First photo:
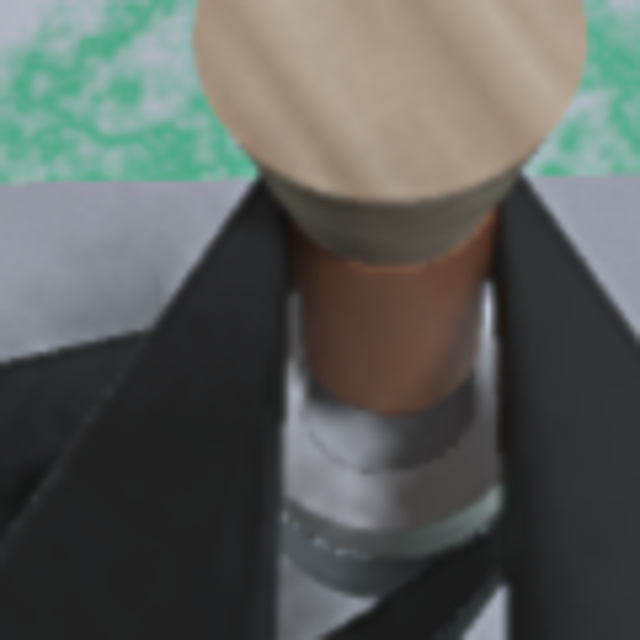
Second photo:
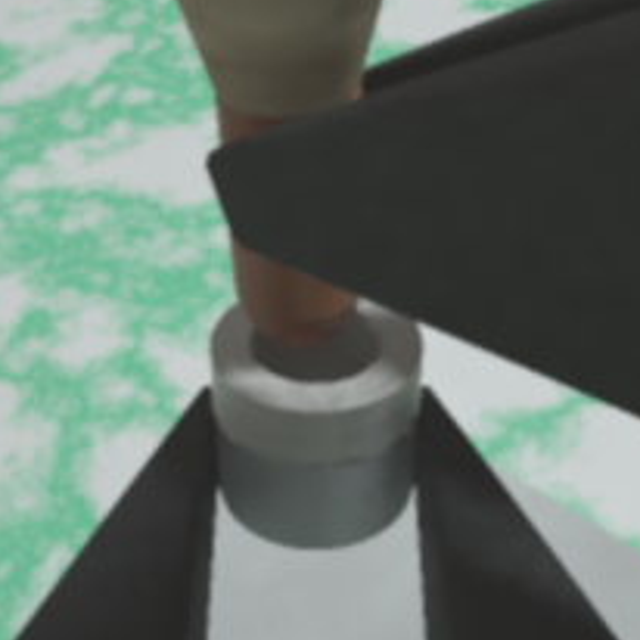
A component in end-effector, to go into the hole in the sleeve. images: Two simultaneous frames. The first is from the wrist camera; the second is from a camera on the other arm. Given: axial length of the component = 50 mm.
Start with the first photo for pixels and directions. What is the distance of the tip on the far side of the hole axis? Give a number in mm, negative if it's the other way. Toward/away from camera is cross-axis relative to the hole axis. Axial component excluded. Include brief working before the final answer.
The first photo: tip at [391, 363], hole at [388, 388]
The second photo: tip at [303, 332], hole at [316, 341]
Let g be the gap along the axis, d the offset away from the first photo's camera, and s the offset to the right in the first photo
s ≈ 0.2 mm
In the first photo it looks 2.1 mm out along the axis: 0.37 g + 0.93 d = 2.1
In the second photo it looks 1.1 mm out along the axis: 0.79 g + 0.35 d + 0.49 s = 1.1
Solving: g = 0.3 mm, d = 2.1 mm
=> 2.1

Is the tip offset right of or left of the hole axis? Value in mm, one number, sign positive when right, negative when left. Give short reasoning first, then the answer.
Tip at [391, 363], hole at [388, 388]
Gap along the axis ≈ 0.3 mm
Pushed straight in, it lands at [391, 365]
Its miss has a component of 2.3 px right
Scale that way ≈ 11.5 px/mm
Offset = 2.3 / 11.5 = 0.2 mm
=> 0.2

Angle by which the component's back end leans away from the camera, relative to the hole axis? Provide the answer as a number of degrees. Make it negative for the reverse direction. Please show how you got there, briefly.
Tip at [391, 363]
50 mm back along its center line: [389, 32]
If it were straight, that would be at [393, 67]
The difference has a component of 35.5 px away from the camera
At about 13.24 px/mm, that's 35.5 / 13.24 = 2.7 mm
Its back end leans asin(2.7 / 50) = 3° that way, so its tip points towards the camera
=> 3
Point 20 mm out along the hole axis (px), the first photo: [389, 293]
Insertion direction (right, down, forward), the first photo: [0.01, 0.47, 0.88]
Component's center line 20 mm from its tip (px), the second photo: [293, 186]
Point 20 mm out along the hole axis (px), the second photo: [316, 197]
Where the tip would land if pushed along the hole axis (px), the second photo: [303, 334]
